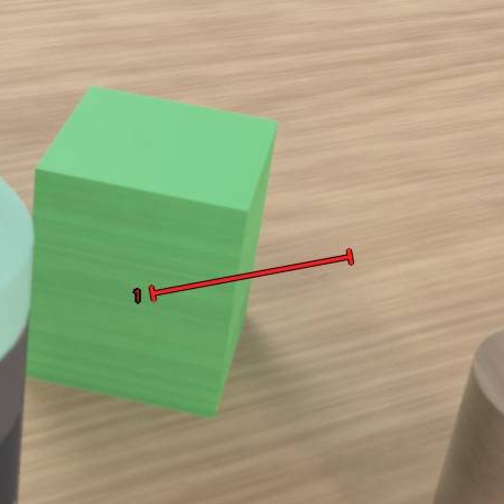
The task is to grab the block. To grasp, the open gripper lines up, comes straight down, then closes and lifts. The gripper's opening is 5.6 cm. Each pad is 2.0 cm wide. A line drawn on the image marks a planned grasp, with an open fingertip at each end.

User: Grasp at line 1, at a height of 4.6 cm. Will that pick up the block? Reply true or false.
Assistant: false
